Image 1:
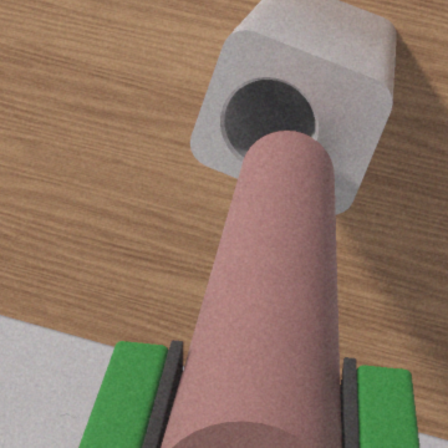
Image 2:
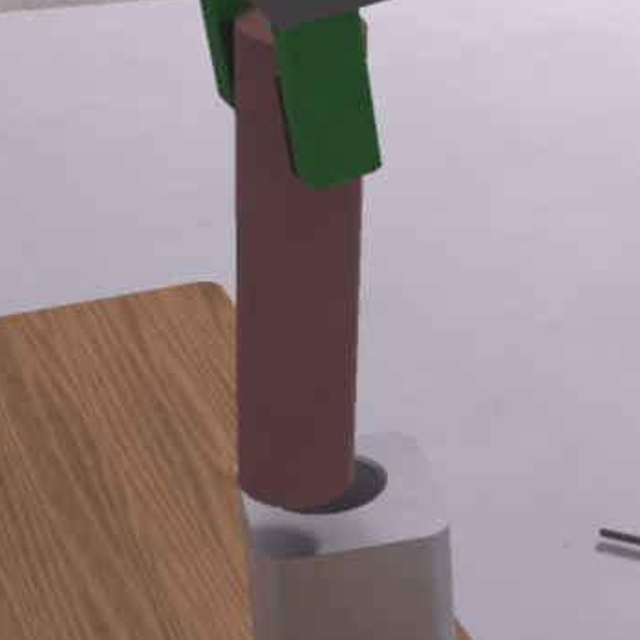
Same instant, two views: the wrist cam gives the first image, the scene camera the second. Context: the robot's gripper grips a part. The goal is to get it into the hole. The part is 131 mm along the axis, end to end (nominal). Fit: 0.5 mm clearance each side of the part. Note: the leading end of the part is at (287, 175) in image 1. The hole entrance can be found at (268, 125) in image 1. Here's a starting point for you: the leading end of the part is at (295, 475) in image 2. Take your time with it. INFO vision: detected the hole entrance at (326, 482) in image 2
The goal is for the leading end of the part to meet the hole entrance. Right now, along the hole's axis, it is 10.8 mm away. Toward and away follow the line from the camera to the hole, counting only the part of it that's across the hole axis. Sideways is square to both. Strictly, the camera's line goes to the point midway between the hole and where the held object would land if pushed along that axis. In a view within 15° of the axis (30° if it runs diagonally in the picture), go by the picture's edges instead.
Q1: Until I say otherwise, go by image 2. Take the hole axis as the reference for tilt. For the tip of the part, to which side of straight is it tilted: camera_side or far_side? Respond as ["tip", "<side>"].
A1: ["tip", "far_side"]

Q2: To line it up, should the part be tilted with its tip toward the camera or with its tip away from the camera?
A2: Tilt it 4° with its tip toward the camera.

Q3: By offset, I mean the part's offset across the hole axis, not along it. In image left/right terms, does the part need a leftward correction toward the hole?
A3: No

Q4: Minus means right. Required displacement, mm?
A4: -8 mm

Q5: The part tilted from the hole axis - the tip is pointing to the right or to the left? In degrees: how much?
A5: 5° left

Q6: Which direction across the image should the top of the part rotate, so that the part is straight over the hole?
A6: Left

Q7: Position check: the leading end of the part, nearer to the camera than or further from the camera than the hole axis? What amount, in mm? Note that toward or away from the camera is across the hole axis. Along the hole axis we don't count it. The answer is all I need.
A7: 13 mm nearer

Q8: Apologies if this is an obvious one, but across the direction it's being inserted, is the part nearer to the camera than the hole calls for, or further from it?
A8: nearer
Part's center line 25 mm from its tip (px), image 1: (283, 209)
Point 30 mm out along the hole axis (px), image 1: (251, 161)
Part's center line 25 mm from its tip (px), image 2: (296, 398)
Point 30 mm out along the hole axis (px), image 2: (318, 389)
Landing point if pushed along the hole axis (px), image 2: (298, 509)
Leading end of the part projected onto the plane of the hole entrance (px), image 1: (292, 162)

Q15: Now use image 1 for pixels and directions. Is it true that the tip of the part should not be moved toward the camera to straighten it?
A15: No
